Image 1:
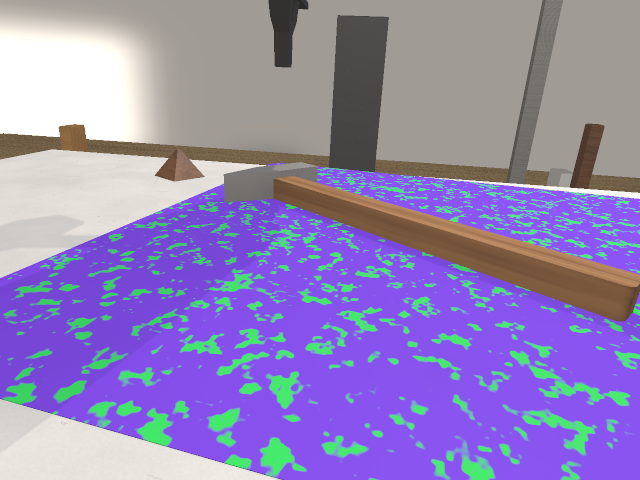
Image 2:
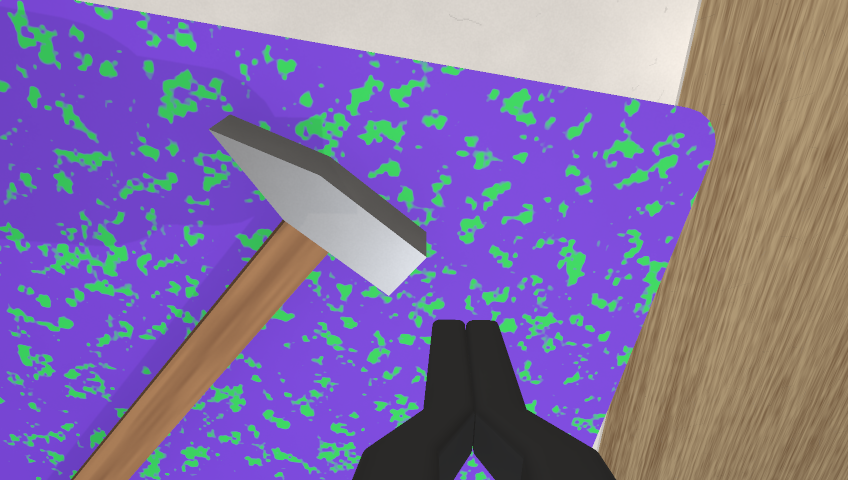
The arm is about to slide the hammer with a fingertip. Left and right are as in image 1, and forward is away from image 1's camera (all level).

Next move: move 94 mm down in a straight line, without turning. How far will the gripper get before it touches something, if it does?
All the way
